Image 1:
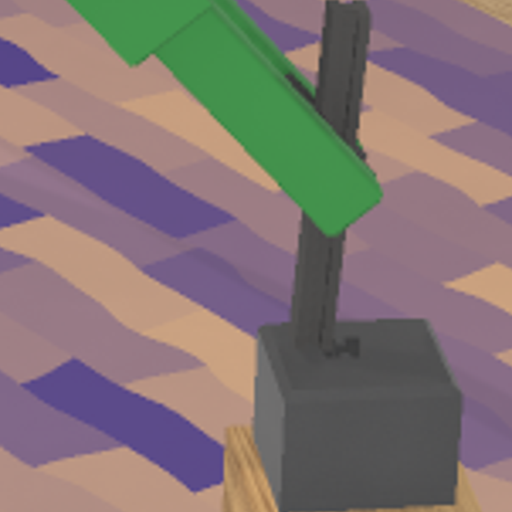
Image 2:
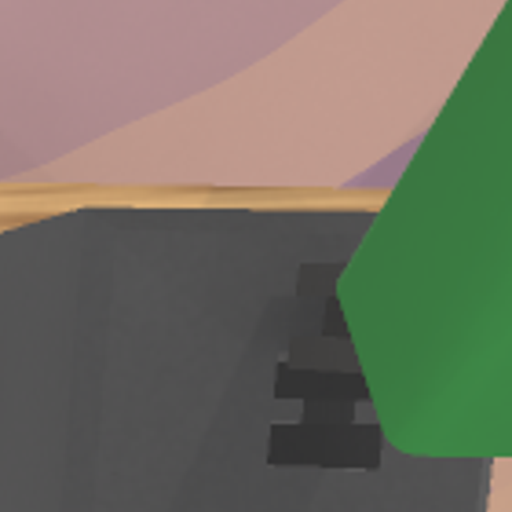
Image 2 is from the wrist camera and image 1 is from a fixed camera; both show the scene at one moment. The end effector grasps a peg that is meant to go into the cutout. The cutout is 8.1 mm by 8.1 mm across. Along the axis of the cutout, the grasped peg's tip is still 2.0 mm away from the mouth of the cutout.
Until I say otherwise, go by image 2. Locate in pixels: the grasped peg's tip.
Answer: (343, 317)
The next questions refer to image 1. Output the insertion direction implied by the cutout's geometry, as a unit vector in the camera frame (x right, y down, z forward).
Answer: [-0.15, 0.88, 0.45]
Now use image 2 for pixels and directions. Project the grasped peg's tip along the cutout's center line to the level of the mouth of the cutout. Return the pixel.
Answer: (330, 318)
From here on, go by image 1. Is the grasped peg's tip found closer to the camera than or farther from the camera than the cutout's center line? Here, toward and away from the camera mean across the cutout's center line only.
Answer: closer
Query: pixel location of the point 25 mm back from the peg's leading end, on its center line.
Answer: (323, 225)
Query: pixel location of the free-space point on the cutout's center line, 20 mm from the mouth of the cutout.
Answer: (347, 255)
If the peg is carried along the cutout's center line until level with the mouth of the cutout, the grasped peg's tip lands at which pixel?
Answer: (309, 350)
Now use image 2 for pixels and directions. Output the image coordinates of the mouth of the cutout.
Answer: (328, 411)
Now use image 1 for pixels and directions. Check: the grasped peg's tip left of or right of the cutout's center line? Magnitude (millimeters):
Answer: 6.2 mm left
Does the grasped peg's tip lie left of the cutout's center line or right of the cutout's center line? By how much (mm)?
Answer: 6.2 mm left
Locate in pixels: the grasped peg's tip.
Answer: (309, 341)
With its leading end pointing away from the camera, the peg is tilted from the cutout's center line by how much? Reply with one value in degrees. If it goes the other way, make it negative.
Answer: -1
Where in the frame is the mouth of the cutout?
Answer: (342, 348)
